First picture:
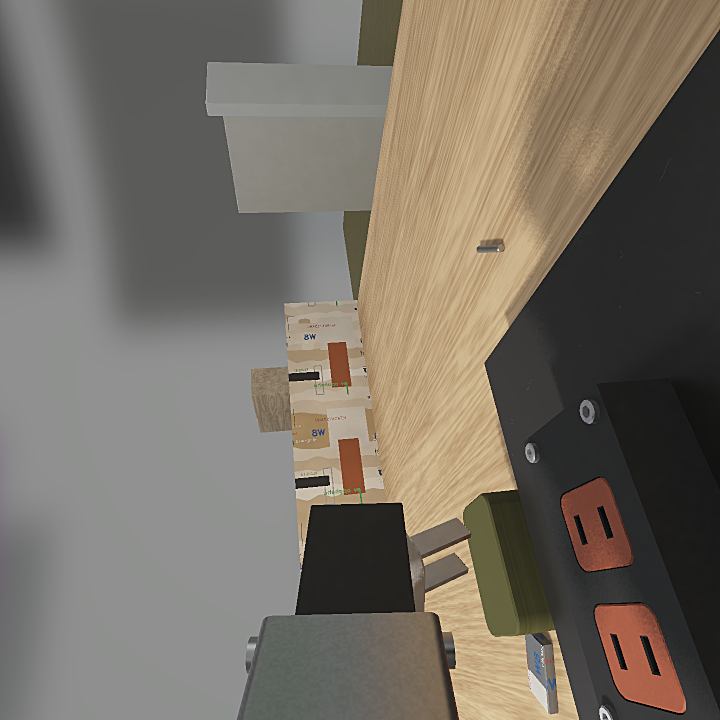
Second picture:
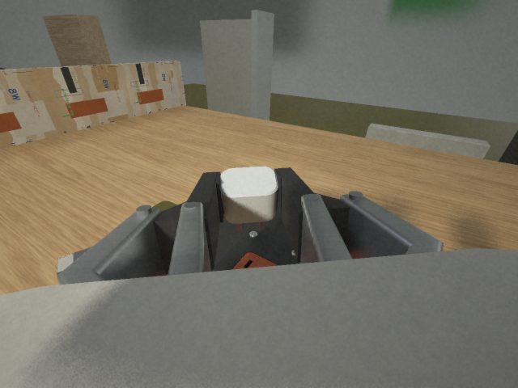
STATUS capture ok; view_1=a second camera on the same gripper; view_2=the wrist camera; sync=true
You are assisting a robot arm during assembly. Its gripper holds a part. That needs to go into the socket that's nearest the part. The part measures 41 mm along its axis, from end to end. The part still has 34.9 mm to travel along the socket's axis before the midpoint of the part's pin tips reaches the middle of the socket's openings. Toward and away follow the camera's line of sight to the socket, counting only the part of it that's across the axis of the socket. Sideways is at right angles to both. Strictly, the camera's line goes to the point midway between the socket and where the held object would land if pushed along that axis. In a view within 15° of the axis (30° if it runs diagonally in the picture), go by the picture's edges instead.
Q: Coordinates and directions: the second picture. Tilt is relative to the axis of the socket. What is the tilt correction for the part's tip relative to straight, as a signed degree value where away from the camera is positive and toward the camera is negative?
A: -17.3°

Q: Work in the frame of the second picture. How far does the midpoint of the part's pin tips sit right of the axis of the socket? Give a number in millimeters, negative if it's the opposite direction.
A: -4.0

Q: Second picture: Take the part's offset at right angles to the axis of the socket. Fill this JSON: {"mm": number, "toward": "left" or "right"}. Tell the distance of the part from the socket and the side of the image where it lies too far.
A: {"mm": 4.0, "toward": "left"}

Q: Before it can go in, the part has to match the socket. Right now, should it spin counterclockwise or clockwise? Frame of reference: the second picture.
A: clockwise

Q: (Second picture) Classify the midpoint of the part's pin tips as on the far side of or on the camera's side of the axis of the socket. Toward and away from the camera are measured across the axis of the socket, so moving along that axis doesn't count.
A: Far side

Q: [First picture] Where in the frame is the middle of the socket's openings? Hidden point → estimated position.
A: (592, 526)

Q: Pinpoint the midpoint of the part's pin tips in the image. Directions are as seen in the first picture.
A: (463, 544)

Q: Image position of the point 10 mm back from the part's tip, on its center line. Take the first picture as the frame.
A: (431, 558)

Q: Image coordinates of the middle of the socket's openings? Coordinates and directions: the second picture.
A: (256, 268)

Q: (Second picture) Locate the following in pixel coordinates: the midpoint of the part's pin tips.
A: (250, 226)

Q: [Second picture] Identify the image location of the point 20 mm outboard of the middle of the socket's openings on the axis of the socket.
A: (256, 246)

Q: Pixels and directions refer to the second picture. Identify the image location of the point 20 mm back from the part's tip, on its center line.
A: (249, 206)

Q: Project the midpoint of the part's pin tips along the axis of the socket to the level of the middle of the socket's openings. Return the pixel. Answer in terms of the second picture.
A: (250, 265)

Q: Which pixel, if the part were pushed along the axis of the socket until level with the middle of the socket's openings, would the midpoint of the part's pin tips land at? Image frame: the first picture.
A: (584, 529)
